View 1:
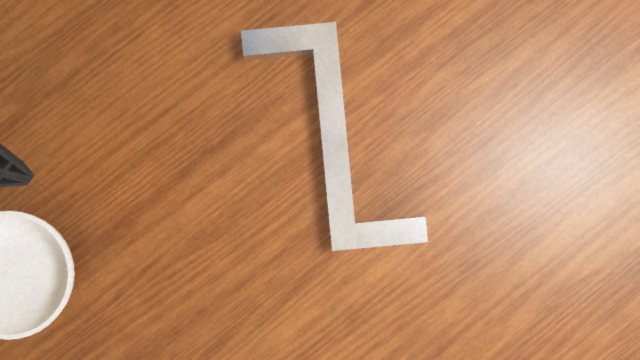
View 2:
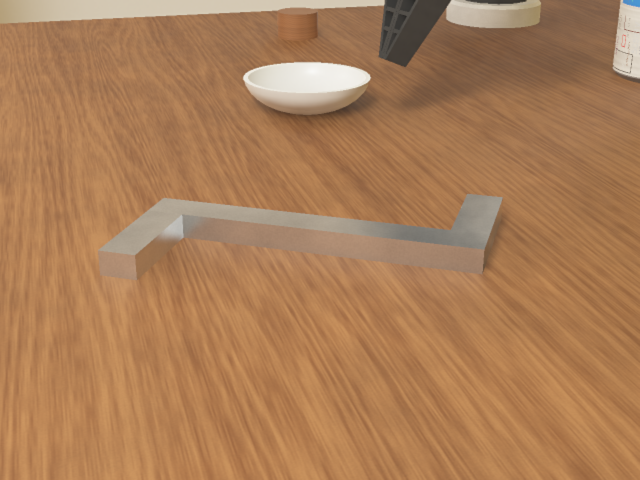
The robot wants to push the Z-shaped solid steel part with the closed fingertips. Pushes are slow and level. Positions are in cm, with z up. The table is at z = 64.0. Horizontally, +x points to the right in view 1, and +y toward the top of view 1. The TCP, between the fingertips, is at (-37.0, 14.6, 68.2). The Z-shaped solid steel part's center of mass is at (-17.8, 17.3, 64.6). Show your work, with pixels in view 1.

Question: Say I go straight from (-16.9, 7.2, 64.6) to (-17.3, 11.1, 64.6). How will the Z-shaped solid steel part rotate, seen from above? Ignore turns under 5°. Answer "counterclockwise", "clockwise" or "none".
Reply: Center of mass: (333, 137)
Path: (347, 281) to (341, 225)
The line of the push goes through the center of mass.
That leaves almost no lever to turn it.
Answer: none
